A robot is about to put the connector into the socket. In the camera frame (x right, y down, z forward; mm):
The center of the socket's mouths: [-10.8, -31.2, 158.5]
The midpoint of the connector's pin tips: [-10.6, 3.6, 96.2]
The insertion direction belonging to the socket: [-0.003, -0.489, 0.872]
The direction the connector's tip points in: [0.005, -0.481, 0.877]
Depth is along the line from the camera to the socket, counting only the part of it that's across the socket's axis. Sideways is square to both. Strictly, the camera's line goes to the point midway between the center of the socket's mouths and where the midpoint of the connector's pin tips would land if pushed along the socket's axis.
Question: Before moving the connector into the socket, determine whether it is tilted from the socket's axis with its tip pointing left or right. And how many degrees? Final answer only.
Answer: 1° right

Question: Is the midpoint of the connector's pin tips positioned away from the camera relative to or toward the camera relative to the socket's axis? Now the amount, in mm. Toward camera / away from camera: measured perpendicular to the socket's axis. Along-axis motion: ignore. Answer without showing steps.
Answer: 0.1 mm toward

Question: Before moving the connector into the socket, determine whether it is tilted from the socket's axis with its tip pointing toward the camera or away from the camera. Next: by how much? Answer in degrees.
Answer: 0°
